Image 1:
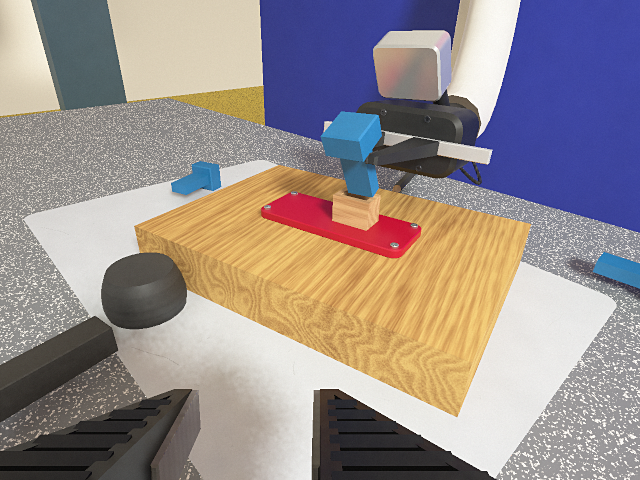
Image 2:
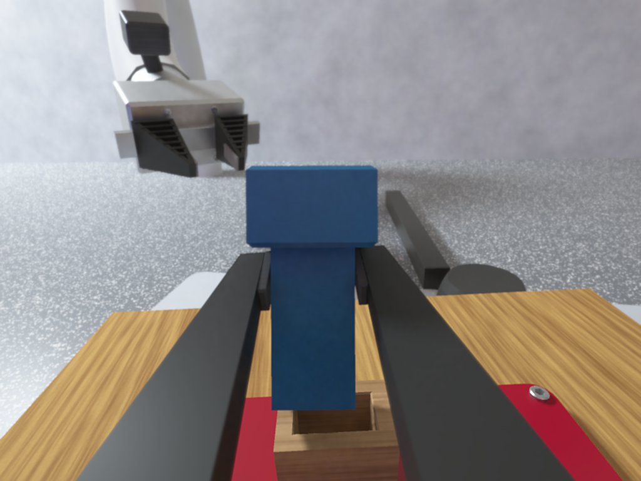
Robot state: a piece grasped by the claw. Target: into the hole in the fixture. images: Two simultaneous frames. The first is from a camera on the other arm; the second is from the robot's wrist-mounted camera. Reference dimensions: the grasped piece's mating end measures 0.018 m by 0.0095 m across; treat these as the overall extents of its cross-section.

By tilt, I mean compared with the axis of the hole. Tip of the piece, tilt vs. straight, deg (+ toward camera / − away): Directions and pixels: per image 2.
23.6°

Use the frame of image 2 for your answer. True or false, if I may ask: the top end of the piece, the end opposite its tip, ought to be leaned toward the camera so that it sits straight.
True

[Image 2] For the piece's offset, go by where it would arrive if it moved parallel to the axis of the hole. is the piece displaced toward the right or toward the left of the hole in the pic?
toward the left

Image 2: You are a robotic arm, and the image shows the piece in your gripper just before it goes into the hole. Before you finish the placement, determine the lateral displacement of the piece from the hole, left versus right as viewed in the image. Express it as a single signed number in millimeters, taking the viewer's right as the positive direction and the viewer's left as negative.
-4.5 mm

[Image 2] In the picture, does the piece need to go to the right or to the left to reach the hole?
It needs to go to the right.

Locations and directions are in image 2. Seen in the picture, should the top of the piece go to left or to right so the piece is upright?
left

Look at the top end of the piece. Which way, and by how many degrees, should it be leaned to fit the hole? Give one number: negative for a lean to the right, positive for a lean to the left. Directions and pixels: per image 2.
+2.9°

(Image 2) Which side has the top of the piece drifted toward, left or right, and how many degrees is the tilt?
Right, 2.9°
